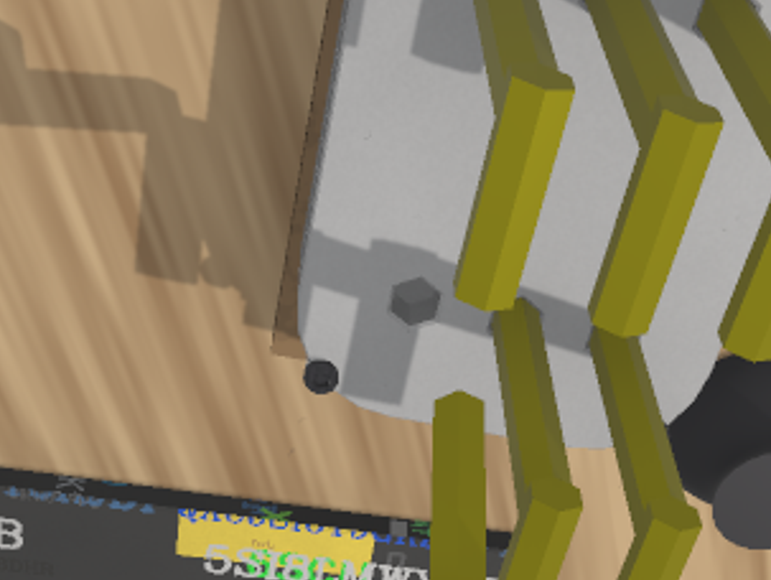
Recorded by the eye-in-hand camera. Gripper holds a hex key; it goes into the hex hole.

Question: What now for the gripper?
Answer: Swing the hex key's back end 4 degrees right and 11 degrees toward the camera, pivoting on its tip. Twist it 13 degrees clockwise, as seen from its back end. Shift the hex key 0.005 m left and 0.004 m away from the camera. Then guide it straight in.
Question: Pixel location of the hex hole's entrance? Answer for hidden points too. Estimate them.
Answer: (415, 304)
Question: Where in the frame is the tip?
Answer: (459, 409)
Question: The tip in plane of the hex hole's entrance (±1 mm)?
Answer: No
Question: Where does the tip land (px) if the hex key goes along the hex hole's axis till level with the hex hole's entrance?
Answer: (445, 273)
